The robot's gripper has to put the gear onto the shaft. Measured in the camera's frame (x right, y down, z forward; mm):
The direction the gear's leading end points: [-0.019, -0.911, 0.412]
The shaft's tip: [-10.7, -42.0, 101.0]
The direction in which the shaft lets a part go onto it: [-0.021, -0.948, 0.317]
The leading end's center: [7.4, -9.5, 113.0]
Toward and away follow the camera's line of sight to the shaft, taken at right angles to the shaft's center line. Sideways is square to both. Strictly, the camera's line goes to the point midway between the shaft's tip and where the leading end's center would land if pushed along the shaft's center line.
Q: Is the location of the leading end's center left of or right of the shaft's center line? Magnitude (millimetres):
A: right, 18 mm

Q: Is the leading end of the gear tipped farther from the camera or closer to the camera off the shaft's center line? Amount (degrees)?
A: farther, 5.9 degrees

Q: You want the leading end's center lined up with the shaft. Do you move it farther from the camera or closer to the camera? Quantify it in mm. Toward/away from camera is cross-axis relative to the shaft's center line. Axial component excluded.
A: closer, 22 mm
